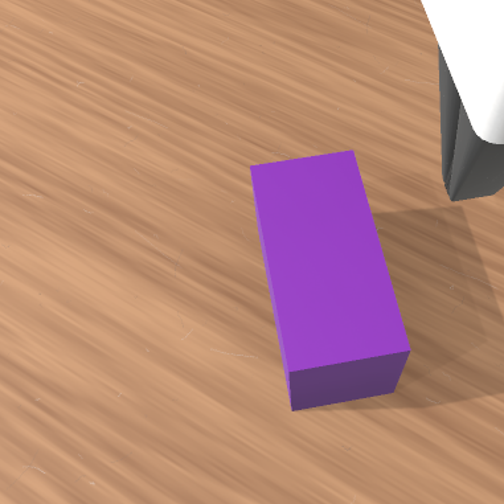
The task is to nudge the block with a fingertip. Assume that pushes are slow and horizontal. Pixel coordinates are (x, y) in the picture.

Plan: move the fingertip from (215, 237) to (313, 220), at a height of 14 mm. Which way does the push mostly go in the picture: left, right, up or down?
right

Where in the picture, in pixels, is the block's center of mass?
(322, 280)

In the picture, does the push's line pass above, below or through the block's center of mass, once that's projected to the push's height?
Above it

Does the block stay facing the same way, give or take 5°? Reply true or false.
false
